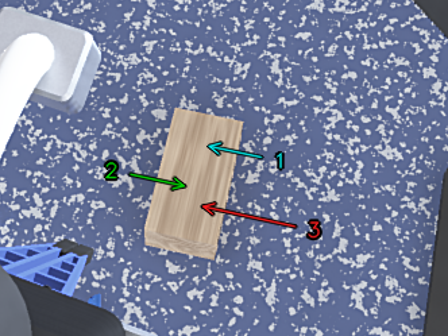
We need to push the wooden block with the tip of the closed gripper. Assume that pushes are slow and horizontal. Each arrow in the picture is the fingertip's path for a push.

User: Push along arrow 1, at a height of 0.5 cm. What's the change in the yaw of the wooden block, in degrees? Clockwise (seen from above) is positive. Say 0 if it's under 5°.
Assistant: -33
